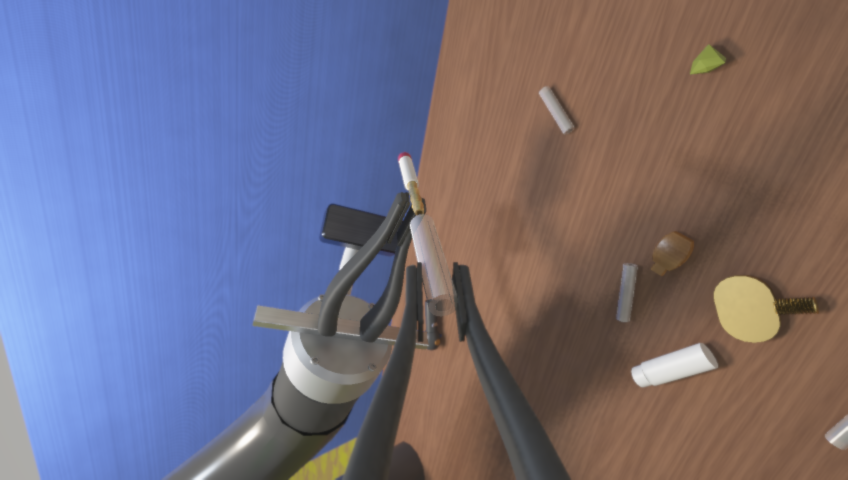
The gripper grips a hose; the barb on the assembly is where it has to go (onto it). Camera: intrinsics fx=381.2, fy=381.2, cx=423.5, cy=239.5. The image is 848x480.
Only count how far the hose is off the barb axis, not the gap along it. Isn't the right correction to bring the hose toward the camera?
No
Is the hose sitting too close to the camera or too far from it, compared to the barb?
Too close
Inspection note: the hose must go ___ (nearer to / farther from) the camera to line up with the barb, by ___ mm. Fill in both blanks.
Farther from, 2.1 mm
